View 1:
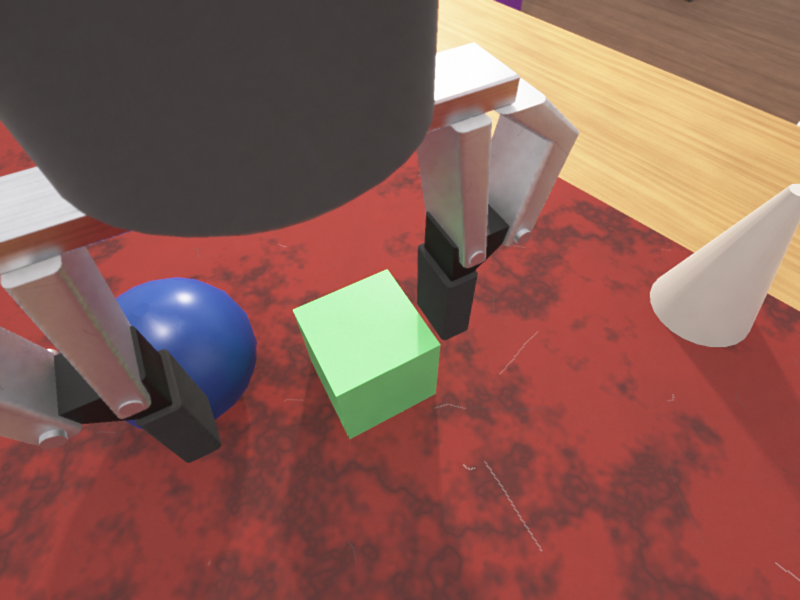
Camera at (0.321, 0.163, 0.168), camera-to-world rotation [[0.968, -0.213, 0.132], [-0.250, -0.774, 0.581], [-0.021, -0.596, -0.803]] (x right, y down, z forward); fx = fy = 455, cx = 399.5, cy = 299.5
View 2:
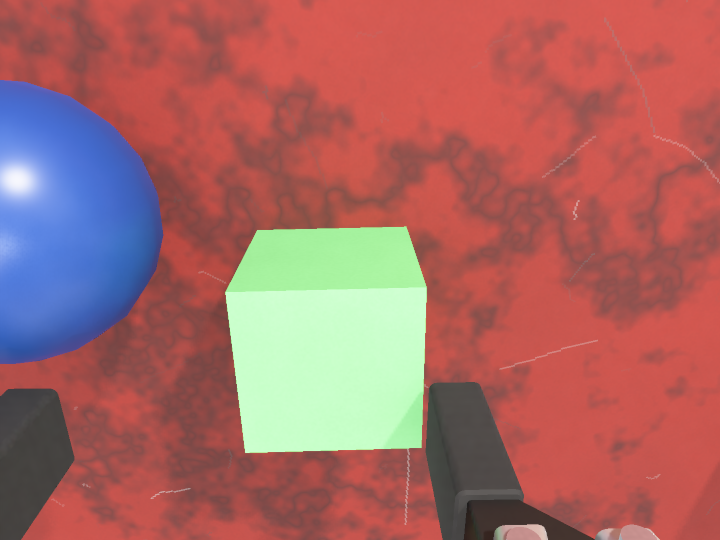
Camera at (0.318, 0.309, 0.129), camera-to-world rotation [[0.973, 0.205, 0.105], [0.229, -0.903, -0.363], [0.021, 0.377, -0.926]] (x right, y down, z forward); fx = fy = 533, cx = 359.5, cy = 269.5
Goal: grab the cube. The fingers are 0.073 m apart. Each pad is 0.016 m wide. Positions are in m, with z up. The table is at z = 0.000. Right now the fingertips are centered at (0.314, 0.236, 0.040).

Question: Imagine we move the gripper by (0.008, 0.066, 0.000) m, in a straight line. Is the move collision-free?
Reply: No.

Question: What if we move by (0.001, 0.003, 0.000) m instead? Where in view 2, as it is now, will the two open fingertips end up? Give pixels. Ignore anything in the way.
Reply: (71, 416) and (433, 410)
